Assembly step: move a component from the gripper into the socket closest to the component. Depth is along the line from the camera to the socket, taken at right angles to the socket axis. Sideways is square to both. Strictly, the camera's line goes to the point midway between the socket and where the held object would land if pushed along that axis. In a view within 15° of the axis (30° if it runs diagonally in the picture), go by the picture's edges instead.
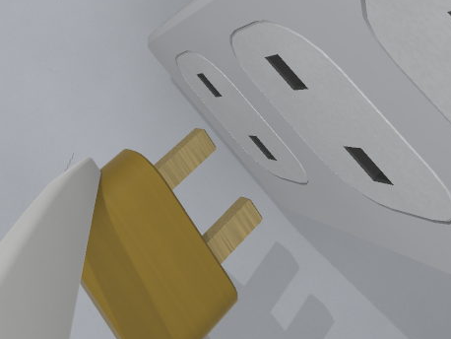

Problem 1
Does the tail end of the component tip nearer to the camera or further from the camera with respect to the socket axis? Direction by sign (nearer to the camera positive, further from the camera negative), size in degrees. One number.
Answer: 10

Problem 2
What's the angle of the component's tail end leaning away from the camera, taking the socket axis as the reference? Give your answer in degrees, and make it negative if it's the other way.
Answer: -10

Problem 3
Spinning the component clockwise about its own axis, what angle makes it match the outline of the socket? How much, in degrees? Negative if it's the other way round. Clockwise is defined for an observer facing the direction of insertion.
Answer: -10

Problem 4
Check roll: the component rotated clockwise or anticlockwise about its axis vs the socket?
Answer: clockwise

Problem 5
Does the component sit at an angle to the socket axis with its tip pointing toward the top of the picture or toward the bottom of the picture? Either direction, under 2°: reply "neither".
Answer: neither

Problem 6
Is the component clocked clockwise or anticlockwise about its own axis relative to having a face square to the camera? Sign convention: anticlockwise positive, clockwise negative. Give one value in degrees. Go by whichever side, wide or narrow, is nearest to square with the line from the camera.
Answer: -27

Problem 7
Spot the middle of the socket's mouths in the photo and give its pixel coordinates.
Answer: (235, 116)

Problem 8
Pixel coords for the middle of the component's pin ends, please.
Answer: (229, 172)

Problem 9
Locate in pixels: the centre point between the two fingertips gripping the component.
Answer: (142, 251)

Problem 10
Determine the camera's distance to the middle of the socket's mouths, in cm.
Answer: 15.5 cm

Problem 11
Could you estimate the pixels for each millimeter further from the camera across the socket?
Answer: 0.9

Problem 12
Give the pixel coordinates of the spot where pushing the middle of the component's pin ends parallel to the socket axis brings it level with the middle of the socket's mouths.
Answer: (261, 140)
